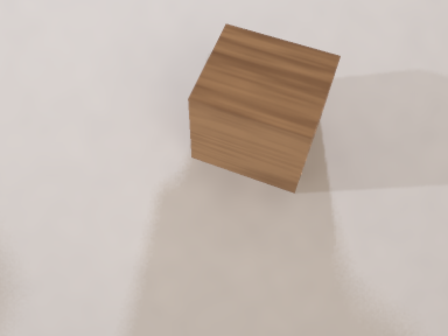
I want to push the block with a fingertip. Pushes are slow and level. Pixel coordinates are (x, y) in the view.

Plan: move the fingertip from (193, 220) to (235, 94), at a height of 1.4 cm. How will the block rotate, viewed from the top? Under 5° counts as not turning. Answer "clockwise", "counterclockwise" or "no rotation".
clockwise
